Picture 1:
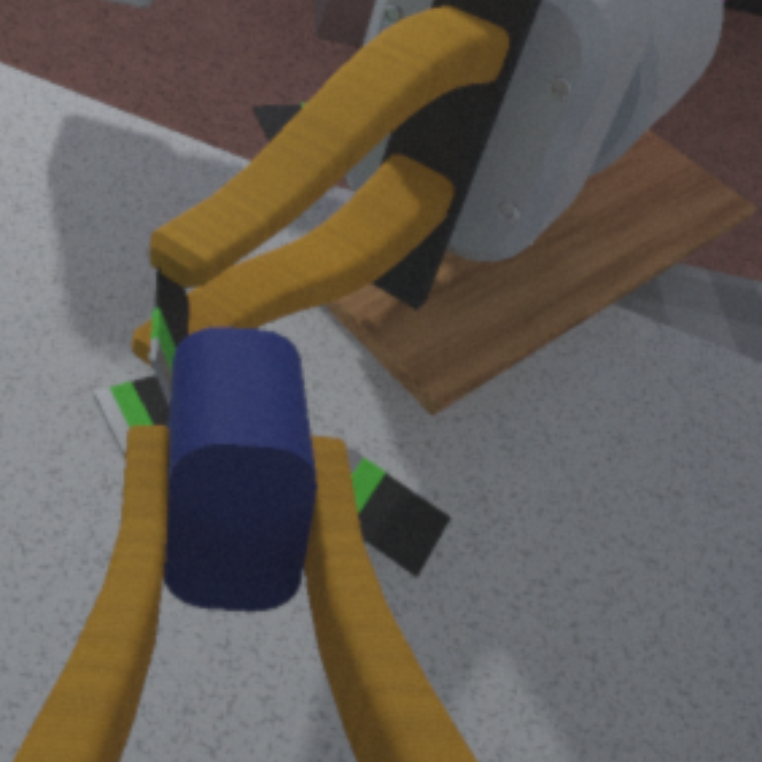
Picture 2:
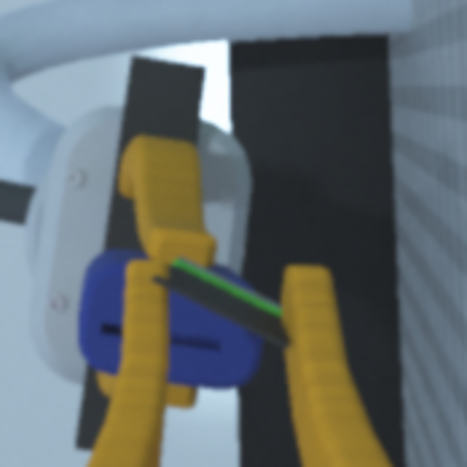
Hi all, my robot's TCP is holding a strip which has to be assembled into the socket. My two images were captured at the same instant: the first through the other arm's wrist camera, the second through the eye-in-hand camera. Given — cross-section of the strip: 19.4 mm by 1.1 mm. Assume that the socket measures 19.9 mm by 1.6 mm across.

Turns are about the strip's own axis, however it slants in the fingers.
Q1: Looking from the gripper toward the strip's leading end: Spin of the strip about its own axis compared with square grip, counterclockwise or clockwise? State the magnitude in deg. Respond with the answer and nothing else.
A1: clockwise, 23 degrees

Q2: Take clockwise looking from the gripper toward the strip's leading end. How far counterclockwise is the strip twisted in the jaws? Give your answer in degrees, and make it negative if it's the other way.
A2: -23

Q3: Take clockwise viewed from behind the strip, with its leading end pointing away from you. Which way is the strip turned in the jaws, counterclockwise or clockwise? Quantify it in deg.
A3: clockwise, 23 degrees

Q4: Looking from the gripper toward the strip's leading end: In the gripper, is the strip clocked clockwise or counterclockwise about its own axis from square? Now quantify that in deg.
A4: clockwise, 23 degrees
